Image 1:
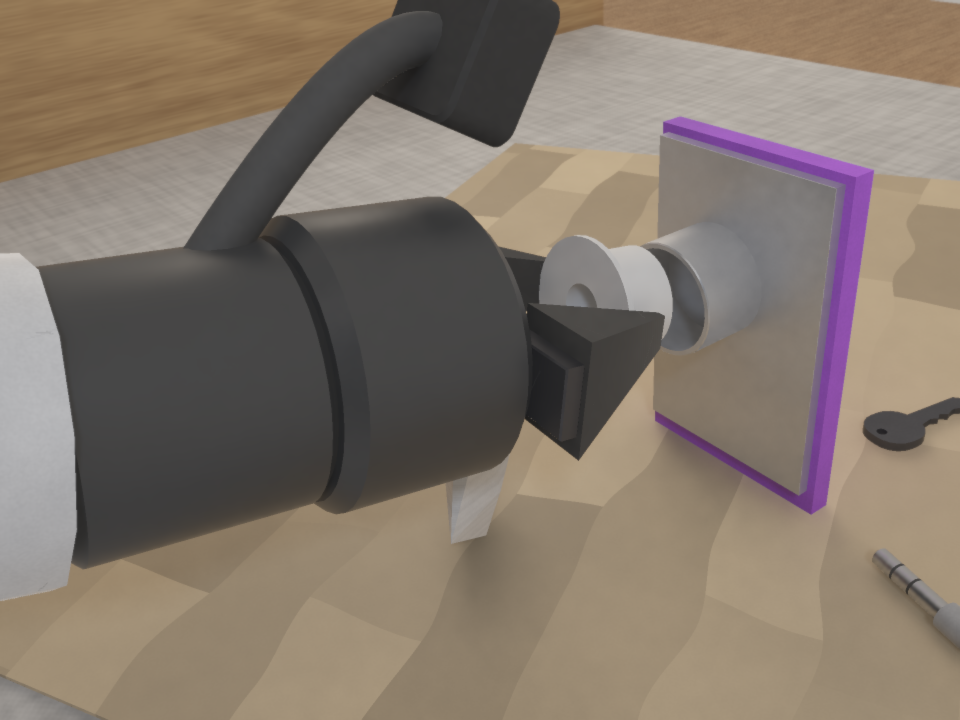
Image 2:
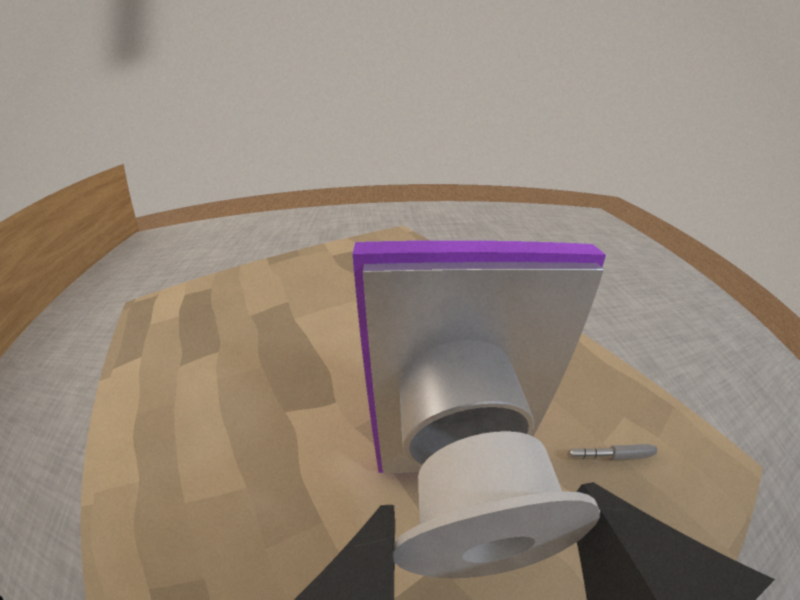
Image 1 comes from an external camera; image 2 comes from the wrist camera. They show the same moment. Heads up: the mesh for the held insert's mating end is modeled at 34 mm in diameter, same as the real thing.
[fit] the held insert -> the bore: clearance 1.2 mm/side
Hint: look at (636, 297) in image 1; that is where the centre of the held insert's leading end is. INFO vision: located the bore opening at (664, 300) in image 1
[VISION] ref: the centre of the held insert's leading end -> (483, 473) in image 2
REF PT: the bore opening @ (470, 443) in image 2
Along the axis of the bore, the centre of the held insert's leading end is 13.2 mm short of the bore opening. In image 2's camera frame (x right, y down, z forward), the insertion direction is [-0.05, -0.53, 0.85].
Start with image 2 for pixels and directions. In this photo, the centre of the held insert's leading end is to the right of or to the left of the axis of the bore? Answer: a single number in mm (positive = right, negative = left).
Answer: 1.9
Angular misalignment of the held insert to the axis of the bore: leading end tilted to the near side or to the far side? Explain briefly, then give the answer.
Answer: If it were straight, the held insert would be seen about 67° from end-on
It's seen about 58° from end-on
Its back end leans 67 - 58 = 9° to the near side, so its leading end points to the far side
Answer: far side
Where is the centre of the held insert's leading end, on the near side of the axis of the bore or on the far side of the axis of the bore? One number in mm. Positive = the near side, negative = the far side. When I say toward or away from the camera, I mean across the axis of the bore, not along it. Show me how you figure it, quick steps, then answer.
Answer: Image 2: leading end at (483, 473), bore at (470, 443)
Image 1: leading end at (636, 297), bore at (664, 300)
Let g be the gap along the axis, d the offset away from image 2's camera, and s the offset to the right in image 2
s ≈ 1.9 mm
In image 2 it looks 8.9 mm out along the axis: 0.88 g + 0.48 d - 0.01 s = 8.9
In image 1 it looks -4.6 mm across the axis (down is positive): 0.93 d + 0.36 s = -4.6
Solving: g = 13.2 mm, d = -5.7 mm
Answer: 5.7
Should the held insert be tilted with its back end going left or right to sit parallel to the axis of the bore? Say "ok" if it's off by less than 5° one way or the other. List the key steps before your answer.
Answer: Leading end at (483, 473)
20 mm back along its center line: (497, 541)
If it were straight, that would be at (498, 544)
The difference has a component of 1.1 px left
At about 4.46 px/mm, that's 1.1 / 4.46 = 0.2 mm
Its back end leans asin(0.2 / 20) = 1° that way, so its leading end points right
Answer: ok
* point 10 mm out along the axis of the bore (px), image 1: (642, 309)
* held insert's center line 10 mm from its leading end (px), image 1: (612, 302)
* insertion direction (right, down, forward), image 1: [0.81, -0.34, 0.47]
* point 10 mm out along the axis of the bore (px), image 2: (476, 472)
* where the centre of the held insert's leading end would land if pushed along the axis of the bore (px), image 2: (474, 432)
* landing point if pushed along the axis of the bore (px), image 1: (665, 284)
